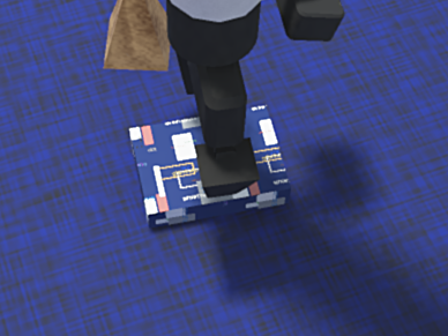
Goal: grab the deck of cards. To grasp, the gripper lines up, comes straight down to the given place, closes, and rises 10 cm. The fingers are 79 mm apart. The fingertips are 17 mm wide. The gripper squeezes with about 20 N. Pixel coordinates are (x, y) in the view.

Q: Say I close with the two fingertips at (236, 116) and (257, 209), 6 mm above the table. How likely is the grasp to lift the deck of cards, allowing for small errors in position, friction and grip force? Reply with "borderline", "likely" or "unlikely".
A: likely
